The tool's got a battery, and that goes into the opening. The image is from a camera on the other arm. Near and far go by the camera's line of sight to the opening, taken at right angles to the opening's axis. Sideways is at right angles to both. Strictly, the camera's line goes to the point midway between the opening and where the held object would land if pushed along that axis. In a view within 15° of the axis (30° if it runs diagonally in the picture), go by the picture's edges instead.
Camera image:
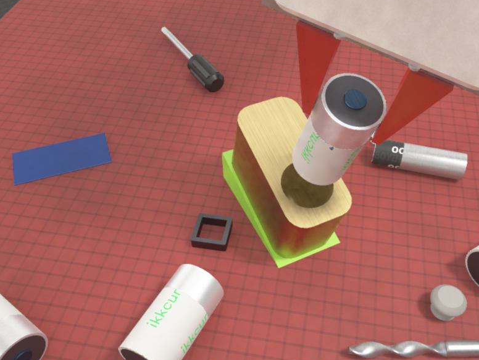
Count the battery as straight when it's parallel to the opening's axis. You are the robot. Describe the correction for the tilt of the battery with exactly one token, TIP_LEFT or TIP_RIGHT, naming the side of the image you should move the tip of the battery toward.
TIP_RIGHT
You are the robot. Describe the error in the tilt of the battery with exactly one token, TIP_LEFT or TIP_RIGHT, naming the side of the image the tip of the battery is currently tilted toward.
TIP_LEFT
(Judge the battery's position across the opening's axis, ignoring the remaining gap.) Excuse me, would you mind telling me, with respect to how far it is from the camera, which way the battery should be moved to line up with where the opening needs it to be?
Nearer the camera
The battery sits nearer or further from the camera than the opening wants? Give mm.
Further, 6.9 mm.
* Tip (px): (318, 160)
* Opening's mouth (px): (307, 183)
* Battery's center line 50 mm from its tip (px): (347, 113)
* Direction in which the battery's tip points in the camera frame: [-0.19, 0.41, 0.89]
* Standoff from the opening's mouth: 18.3 mm
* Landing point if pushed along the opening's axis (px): (312, 175)
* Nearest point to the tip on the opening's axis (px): (313, 169)
